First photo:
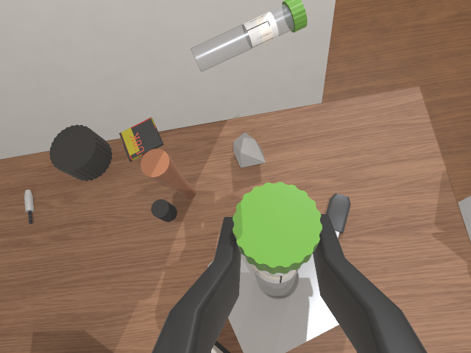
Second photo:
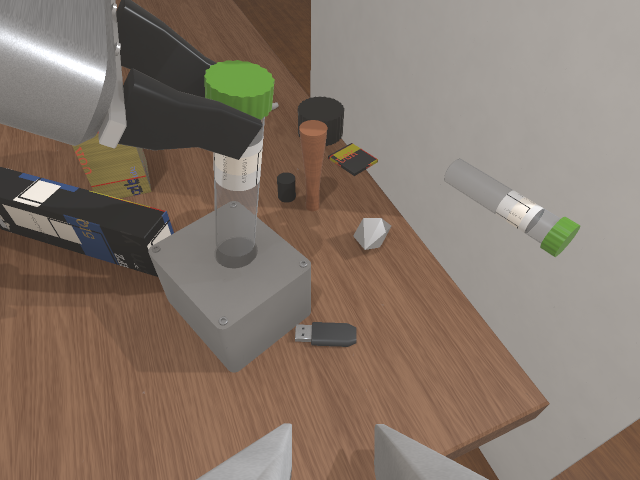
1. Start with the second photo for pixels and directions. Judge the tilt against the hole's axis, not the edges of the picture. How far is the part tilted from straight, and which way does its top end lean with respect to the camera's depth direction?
4 degrees, top end toward the camera
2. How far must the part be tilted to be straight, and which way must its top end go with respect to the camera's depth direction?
4 degrees, top end away from the camera
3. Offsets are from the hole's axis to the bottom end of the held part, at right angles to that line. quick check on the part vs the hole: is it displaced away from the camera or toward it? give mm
away from the camera, 1 mm
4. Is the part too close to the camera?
No.
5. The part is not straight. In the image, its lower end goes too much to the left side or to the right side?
left
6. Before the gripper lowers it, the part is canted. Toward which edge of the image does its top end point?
Right
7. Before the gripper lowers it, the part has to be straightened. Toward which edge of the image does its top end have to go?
Left
